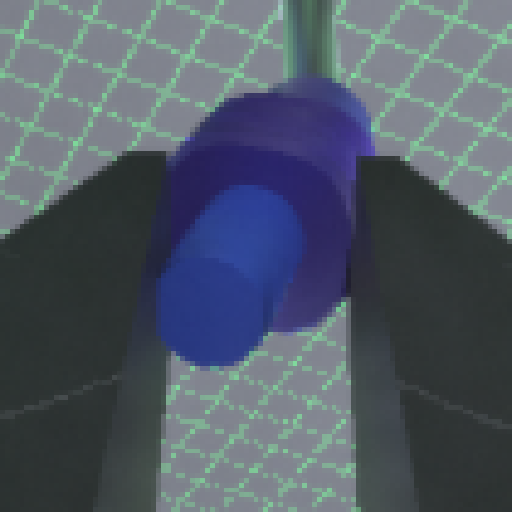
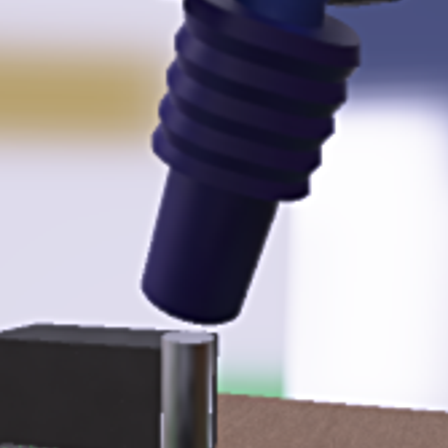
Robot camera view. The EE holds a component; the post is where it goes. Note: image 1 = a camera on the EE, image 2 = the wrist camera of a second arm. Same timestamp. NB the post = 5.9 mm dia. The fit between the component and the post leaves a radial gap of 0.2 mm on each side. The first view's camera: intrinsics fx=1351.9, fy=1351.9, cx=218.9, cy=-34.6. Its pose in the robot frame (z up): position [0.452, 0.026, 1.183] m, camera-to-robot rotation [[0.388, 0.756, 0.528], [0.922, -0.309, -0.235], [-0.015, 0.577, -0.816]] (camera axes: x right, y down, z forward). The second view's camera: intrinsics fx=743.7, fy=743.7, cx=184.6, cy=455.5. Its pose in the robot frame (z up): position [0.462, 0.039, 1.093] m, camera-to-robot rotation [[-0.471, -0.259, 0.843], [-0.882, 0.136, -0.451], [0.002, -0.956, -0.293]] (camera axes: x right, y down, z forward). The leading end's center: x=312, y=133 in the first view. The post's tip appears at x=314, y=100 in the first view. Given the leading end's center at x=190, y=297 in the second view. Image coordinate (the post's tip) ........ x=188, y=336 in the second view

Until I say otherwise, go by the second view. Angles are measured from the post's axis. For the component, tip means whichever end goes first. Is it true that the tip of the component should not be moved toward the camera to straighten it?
No

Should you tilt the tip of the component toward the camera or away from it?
toward

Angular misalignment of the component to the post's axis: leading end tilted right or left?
left

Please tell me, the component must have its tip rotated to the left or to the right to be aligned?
To the right.
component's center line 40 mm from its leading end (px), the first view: x=218, y=293
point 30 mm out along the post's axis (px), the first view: x=328, y=315
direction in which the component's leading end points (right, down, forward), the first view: [0.23, -0.16, 0.96]
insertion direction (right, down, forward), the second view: [-0.02, 0.92, 0.39]
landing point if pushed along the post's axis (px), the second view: x=190, y=334
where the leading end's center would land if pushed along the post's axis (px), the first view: x=310, y=107

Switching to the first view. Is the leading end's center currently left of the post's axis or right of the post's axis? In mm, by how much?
0 mm

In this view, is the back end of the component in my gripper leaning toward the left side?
Yes
